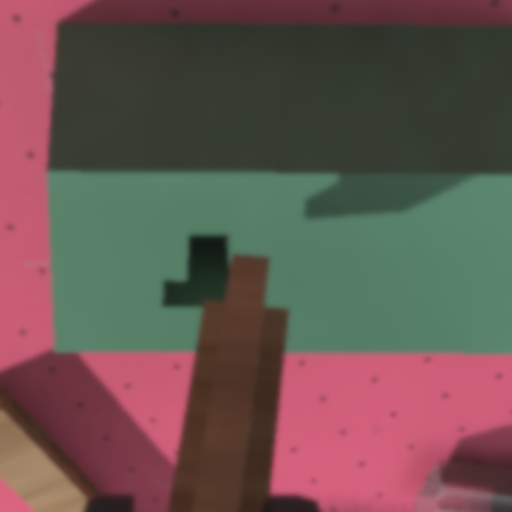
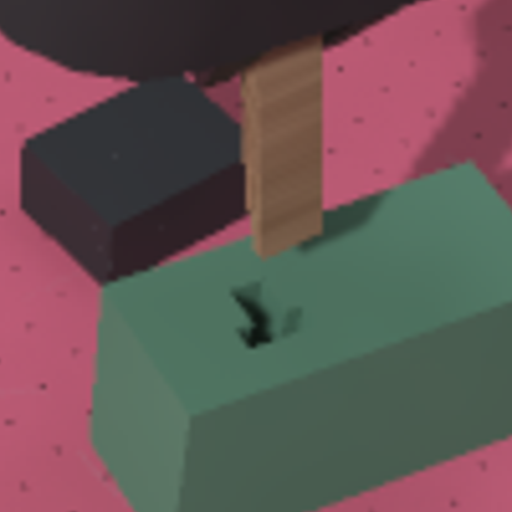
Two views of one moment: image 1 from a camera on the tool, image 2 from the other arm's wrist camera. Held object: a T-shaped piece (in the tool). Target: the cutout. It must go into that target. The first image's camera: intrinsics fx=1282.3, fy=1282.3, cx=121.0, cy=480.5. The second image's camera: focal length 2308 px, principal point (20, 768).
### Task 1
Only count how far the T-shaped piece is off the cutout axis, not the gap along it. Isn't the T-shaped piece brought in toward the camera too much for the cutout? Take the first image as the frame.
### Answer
Yes
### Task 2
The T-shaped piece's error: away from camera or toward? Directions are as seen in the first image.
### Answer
Toward the camera.
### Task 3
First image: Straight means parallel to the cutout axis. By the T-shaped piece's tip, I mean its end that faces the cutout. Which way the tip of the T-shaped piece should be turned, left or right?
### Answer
It should be turned to the left.
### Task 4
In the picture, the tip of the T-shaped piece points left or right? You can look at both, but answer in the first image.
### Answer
right
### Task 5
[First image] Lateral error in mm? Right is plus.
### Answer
4.3 mm
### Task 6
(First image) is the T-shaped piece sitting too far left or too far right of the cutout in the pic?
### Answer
too far right
